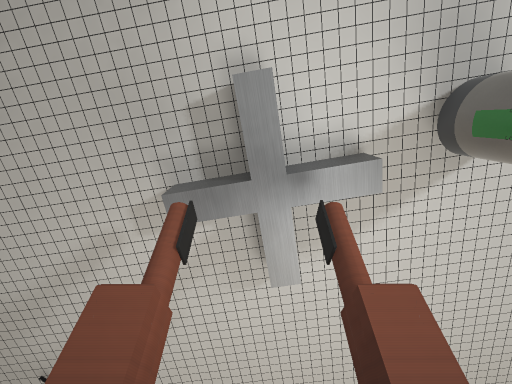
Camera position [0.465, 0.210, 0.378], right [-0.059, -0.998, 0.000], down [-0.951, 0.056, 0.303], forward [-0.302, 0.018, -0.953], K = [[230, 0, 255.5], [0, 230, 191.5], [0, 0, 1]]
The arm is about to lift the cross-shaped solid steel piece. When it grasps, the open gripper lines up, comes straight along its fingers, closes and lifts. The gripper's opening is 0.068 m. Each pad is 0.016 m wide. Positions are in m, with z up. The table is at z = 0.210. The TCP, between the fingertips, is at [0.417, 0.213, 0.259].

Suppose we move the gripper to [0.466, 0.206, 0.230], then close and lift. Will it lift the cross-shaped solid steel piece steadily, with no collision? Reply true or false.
false

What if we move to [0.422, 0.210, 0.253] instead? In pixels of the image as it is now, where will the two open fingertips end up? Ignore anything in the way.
[202, 196] and [320, 196]

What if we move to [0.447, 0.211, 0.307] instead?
[151, 176] and [364, 175]
